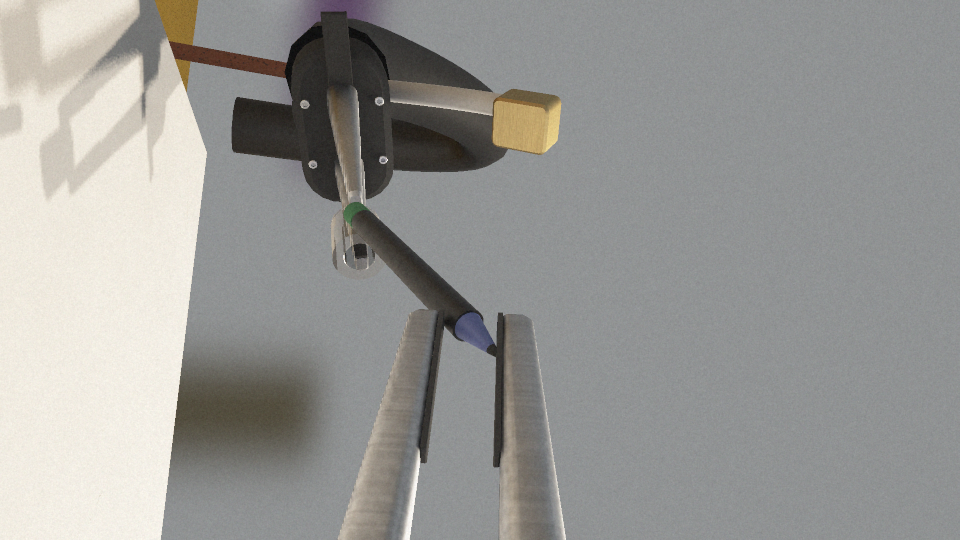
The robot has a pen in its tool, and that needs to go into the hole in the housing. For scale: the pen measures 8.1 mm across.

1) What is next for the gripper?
Tilt the pen's tail end 16° left and 6° to the far side, pivoting on its leading end. Shift the pen 0.0231 m to the far side. Then slide it straight in.
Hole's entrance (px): (359, 257)
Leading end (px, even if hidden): (354, 212)
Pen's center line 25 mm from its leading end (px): (380, 238)
